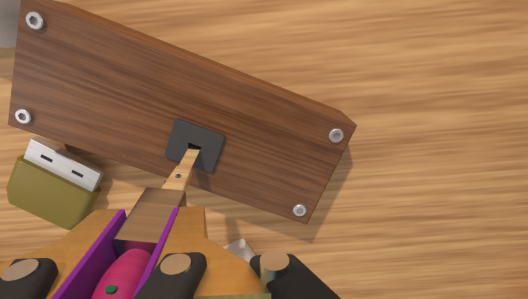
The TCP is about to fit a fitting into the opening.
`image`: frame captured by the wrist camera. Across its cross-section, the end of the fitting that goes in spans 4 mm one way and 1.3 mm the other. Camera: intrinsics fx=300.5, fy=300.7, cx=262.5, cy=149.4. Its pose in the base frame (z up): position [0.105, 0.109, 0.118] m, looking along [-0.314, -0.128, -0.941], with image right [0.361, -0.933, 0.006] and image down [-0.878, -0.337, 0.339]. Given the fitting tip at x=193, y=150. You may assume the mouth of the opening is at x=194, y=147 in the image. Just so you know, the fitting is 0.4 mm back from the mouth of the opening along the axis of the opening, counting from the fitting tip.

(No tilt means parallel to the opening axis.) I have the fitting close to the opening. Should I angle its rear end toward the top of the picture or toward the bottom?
Top

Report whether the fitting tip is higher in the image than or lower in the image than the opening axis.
lower

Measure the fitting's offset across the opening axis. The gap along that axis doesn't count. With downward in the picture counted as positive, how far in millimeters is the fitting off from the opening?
+1.1 mm

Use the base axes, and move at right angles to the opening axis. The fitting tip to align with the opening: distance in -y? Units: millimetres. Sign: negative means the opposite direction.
-0.3

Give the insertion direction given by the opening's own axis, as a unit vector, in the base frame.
[0.00, 0.00, -1.00]

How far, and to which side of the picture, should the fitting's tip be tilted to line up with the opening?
4° to the left

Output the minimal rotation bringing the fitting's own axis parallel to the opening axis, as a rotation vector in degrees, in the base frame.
[0, 11, 0]

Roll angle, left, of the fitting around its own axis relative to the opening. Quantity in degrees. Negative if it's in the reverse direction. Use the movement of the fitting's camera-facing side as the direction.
17

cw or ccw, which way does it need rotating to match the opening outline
cw

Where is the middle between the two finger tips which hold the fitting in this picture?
x=153, y=229

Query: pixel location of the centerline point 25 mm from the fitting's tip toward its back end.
x=169, y=199

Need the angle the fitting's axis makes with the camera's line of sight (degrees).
34

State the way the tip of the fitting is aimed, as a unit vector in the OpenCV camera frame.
[0.06, -0.50, 0.86]

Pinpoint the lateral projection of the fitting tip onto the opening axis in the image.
x=193, y=147

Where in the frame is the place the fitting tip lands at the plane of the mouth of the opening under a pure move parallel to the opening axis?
x=194, y=150
